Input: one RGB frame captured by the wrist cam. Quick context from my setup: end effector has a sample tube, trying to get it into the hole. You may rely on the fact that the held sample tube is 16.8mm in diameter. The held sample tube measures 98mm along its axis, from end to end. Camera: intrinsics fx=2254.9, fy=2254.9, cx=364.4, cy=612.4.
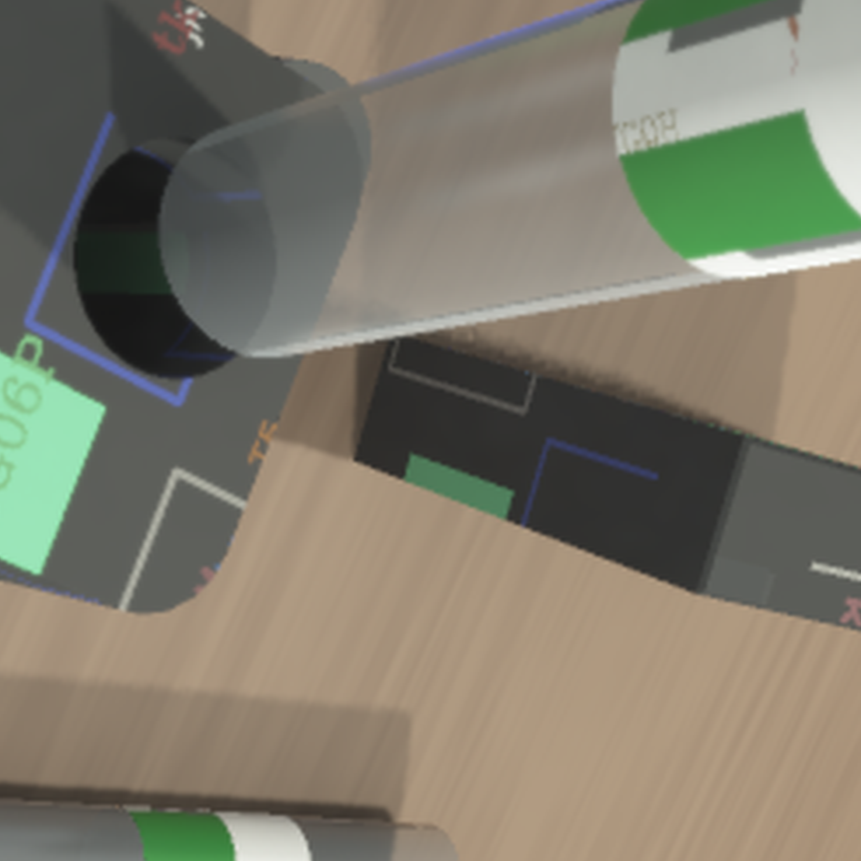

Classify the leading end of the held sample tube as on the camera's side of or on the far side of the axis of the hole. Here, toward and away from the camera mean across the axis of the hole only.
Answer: far side

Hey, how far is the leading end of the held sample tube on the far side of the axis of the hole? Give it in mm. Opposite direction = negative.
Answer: 3

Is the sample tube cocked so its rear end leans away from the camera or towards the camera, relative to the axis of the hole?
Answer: towards

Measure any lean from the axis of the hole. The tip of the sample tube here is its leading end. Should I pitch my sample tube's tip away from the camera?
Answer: No.

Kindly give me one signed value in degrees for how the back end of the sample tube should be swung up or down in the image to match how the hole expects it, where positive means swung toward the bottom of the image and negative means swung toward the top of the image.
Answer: +7°
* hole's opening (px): [178, 259]
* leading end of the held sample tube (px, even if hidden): [253, 243]
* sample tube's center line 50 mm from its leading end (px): [739, 120]
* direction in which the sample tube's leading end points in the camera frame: [-0.57, 0.00, 0.82]
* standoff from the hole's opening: 5 mm
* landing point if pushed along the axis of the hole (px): [211, 243]
